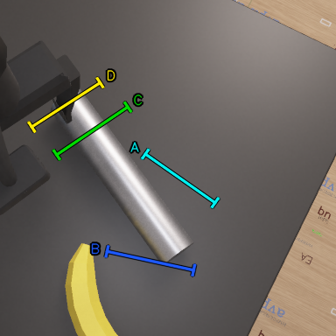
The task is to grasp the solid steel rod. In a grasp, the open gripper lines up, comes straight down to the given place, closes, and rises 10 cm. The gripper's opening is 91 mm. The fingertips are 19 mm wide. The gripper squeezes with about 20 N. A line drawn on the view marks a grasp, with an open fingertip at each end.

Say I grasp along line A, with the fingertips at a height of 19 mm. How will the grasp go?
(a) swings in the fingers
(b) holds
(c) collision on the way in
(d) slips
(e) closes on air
e
